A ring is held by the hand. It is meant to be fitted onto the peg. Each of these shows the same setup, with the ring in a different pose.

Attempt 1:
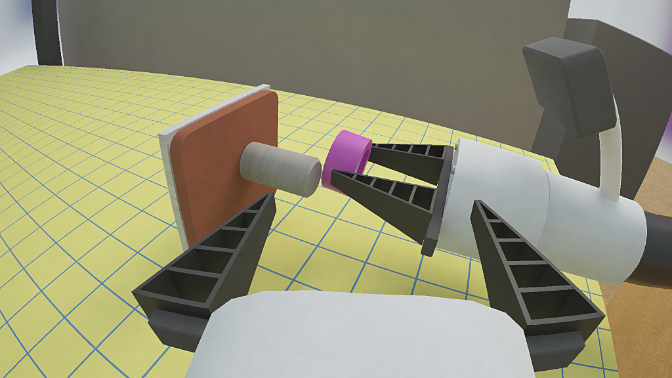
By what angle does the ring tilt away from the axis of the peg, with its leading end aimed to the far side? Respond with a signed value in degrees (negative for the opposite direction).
-4
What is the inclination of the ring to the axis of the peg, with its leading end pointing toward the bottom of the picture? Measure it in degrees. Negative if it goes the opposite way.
-6
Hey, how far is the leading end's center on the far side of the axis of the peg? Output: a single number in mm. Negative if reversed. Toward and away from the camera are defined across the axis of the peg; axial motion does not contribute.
18.3
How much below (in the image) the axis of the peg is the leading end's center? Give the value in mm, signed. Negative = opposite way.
-15.4
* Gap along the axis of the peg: 2.6 mm

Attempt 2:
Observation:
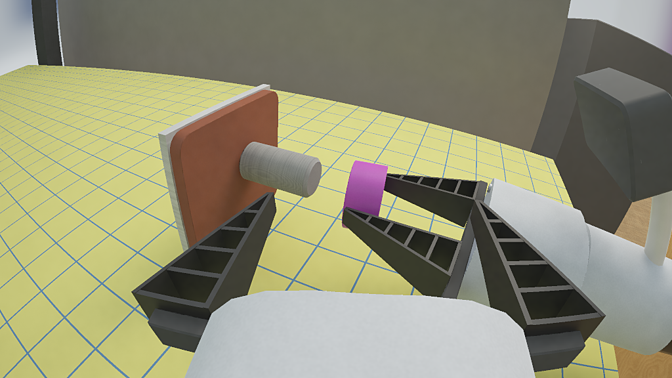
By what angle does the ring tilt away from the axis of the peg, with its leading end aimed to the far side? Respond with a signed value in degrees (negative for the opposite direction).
-7
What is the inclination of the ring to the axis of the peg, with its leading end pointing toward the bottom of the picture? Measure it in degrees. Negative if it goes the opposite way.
5
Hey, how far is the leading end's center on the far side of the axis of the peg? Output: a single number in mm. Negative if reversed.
-1.3
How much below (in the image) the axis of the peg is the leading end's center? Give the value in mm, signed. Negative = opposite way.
3.0
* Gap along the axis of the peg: 23.3 mm

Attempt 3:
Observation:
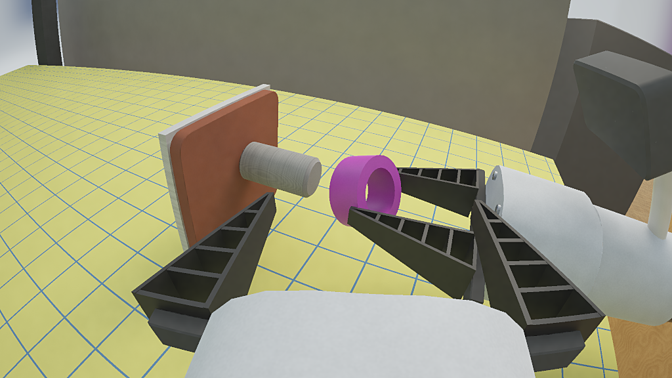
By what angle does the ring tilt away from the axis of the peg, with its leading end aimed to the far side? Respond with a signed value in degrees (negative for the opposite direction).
29
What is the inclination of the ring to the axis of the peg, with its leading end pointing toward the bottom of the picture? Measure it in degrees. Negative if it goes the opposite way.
10
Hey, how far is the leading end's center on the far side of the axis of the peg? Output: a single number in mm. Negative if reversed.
-7.0
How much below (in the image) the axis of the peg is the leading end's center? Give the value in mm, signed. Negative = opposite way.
0.9
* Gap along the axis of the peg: 26.4 mm

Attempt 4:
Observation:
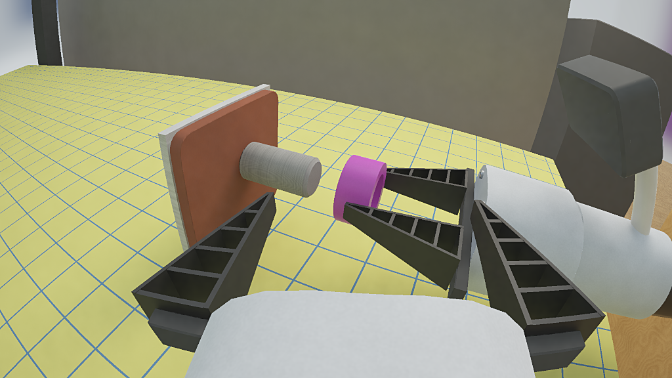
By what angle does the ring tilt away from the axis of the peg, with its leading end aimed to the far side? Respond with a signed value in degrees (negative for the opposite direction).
0
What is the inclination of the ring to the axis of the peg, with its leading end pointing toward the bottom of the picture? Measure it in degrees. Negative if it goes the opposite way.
0
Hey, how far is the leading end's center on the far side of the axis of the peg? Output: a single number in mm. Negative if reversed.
0.0
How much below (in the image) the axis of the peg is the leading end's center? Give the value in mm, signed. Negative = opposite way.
0.0
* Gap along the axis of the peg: 19.8 mm

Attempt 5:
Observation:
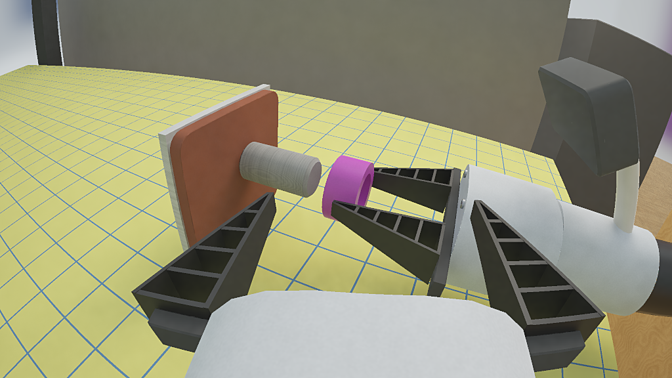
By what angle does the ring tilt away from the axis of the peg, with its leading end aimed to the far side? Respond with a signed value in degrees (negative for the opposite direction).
0
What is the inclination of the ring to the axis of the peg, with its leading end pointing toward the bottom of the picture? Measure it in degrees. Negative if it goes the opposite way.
0
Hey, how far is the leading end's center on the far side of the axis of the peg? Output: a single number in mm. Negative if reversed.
7.3
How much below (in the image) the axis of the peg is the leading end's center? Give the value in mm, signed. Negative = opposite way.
1.2
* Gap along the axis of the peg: 11.1 mm

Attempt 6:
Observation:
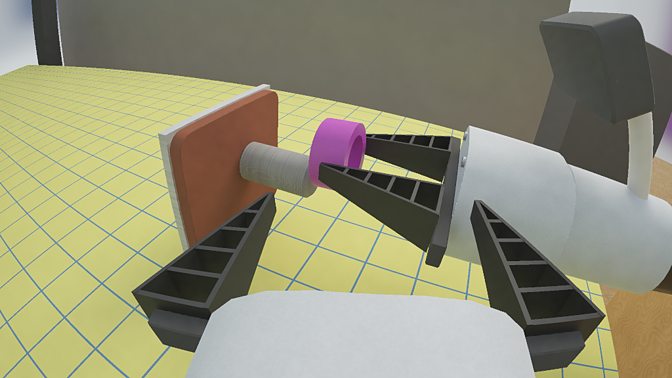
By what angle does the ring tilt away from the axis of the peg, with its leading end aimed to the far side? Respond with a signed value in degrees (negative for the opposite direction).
2
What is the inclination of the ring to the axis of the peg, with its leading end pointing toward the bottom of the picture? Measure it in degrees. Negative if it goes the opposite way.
3
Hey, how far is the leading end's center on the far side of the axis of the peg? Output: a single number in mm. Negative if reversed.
-10.3
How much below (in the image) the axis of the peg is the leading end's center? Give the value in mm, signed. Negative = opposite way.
-16.2
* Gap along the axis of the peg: 4.6 mm

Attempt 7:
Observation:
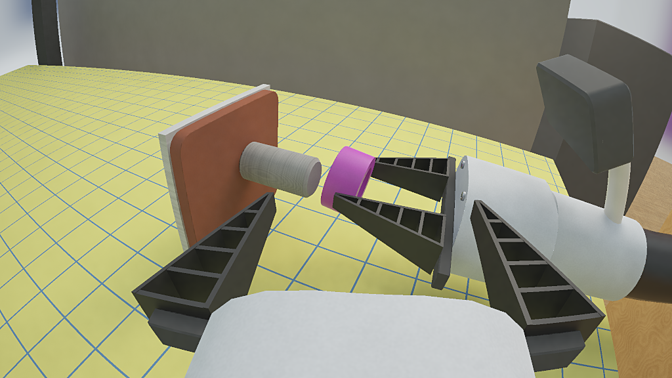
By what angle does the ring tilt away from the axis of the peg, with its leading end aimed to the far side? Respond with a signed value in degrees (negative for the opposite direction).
-5
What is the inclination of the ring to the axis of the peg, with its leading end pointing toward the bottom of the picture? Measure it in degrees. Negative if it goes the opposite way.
-7
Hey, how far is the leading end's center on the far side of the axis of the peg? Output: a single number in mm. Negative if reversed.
7.8
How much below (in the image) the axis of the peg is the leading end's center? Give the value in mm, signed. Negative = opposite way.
-5.0
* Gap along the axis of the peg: 9.1 mm

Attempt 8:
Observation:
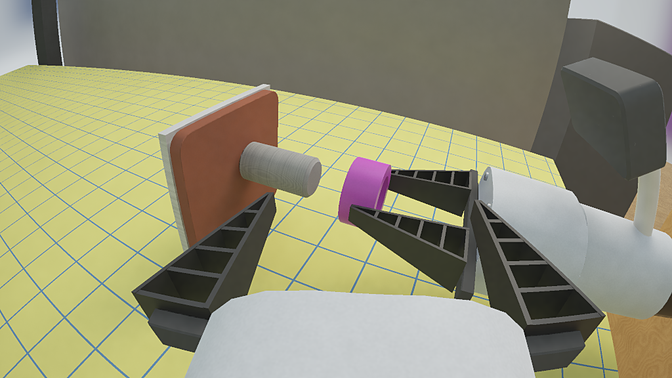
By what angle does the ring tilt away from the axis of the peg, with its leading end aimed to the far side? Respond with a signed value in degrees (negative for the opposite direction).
0
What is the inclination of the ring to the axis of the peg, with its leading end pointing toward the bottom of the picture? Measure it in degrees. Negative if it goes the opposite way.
0
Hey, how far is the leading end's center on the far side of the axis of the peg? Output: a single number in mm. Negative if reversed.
0.3
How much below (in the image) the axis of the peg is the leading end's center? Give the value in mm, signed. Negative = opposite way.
0.4
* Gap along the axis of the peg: 22.8 mm
